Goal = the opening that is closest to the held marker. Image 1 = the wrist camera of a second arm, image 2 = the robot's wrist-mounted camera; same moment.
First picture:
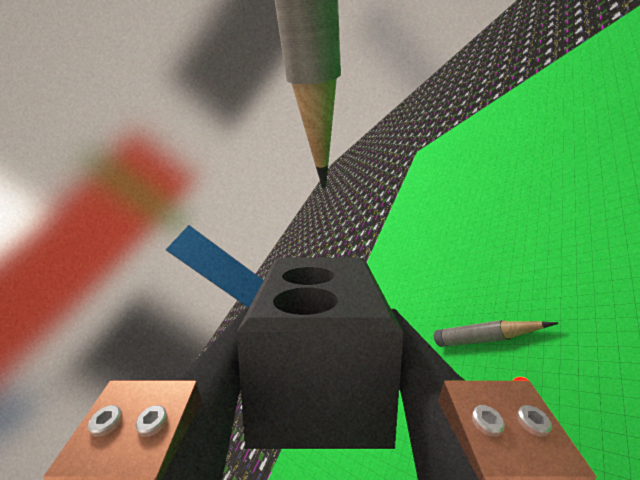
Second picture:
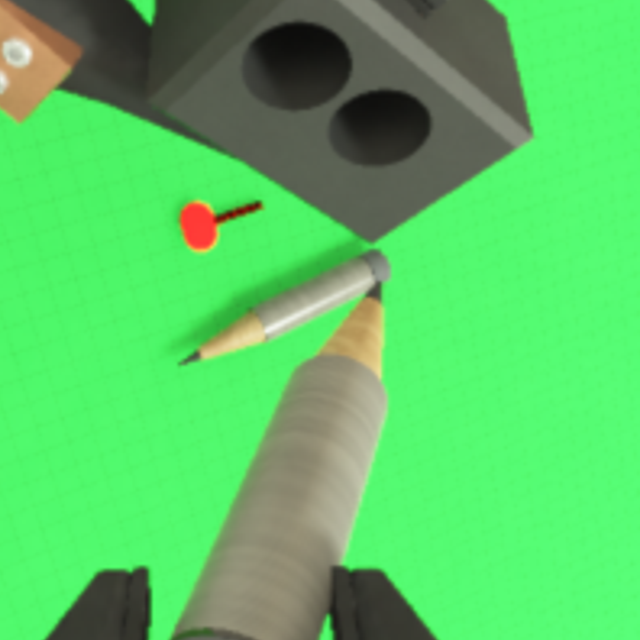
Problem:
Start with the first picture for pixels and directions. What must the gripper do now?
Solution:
Swing the held marker's rear end 5.5° right and 27.9° to the far side, pivoting on its leading end. Move the held marker 5.3 mm left and 2.1 mm to the near side. Then push it straight in.
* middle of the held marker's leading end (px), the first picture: [323, 186]
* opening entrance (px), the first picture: [308, 275]
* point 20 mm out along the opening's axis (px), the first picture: [307, 217]
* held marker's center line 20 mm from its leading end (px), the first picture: [318, 125]
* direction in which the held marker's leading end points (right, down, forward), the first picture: [0.09, 0.75, 0.65]
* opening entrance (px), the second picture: [379, 129]
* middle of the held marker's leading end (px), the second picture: [378, 285]
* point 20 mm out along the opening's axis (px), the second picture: [389, 216]
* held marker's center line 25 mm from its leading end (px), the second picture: [347, 368]
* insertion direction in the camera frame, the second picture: [-0.01, -0.85, 0.53]
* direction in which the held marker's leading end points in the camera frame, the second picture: [0.28, -0.54, 0.79]
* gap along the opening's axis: 29.8 mm
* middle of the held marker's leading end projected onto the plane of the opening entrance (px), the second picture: [365, 152]
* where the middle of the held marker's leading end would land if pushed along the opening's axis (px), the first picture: [323, 273]
